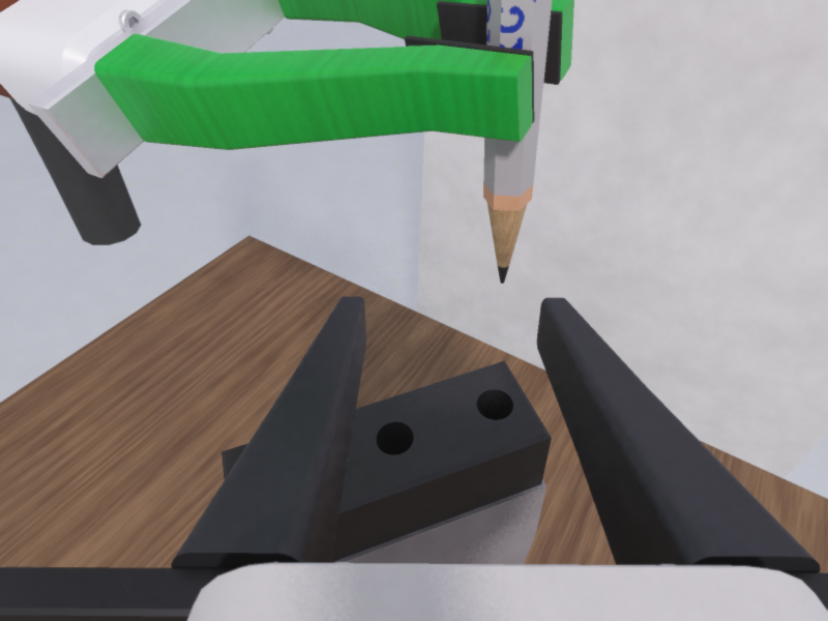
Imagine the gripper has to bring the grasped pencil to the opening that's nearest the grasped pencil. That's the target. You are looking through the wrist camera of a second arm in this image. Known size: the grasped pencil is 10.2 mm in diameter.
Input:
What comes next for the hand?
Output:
It's lined up and straight, so guide it straight in.

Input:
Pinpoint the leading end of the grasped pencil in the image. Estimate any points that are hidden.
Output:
[502, 282]

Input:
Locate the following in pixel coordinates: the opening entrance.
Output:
[494, 404]

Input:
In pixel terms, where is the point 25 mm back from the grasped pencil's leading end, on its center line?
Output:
[507, 195]

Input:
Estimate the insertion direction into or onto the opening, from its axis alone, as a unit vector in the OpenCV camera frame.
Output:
[0.07, 0.70, 0.71]

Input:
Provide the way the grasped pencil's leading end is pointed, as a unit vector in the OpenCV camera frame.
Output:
[0.07, 0.69, 0.72]

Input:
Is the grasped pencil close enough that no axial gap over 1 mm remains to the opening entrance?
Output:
no

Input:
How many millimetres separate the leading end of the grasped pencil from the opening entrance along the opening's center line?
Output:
51.8 mm

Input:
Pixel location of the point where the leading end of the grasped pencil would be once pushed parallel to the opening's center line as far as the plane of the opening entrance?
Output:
[494, 404]

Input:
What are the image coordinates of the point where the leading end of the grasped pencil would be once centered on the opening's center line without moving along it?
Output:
[503, 282]
